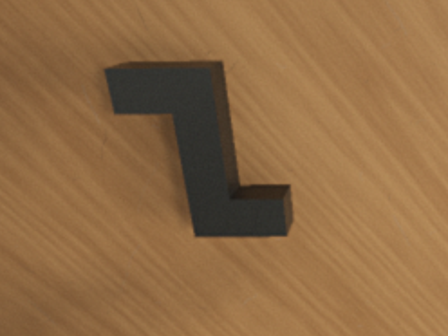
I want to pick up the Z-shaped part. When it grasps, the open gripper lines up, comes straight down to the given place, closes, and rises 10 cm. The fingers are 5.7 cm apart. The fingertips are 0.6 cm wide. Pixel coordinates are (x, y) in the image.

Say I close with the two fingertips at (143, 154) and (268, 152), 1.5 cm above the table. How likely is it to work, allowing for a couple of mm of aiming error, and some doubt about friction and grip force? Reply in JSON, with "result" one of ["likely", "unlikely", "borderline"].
{"result": "likely"}
